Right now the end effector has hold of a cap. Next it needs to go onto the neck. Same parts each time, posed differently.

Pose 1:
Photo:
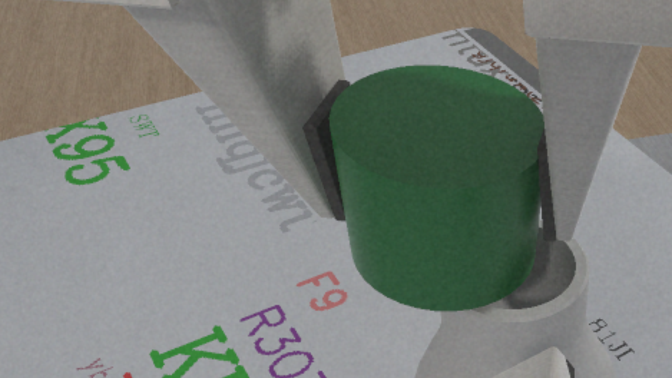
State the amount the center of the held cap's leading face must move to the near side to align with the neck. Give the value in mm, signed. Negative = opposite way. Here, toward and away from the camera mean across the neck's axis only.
+3.9
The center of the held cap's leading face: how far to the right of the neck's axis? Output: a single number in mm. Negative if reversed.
-11.7
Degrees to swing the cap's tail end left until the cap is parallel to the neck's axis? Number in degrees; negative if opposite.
+4
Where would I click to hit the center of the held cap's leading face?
[445, 246]

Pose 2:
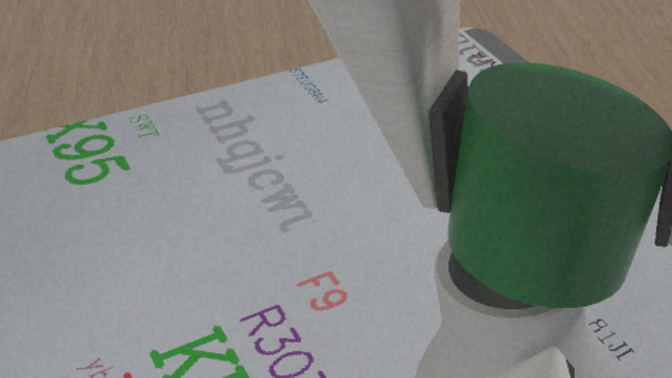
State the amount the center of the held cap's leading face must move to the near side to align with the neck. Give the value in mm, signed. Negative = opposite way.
-0.6
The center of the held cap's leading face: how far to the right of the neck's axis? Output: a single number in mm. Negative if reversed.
+4.9
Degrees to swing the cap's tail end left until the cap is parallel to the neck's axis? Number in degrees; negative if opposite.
+12
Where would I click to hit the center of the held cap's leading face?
[540, 247]

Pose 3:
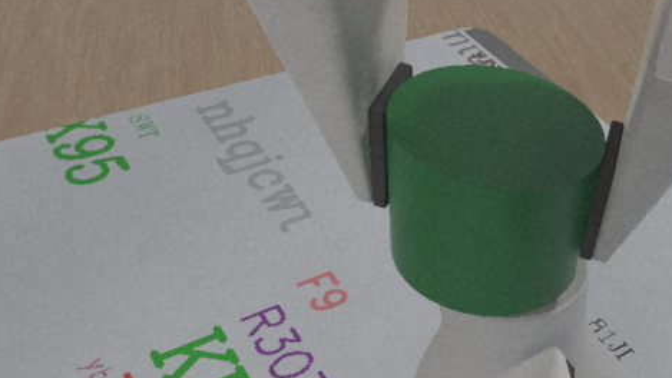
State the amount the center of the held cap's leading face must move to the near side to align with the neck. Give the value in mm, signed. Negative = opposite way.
-0.1
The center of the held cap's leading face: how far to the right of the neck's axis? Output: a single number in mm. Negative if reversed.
-4.6
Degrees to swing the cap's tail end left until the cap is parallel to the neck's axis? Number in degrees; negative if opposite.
+8
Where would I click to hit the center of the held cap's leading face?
[486, 250]

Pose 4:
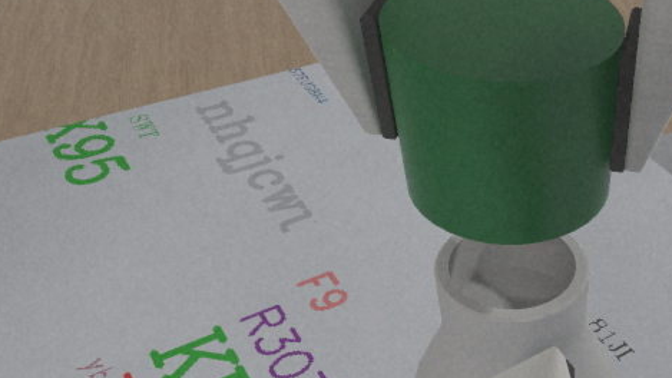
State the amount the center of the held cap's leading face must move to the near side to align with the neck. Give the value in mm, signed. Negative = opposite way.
0.0
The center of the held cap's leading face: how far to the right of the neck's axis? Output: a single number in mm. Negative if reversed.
0.0
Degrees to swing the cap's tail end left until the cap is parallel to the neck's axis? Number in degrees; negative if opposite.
0
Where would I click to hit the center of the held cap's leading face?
[510, 179]
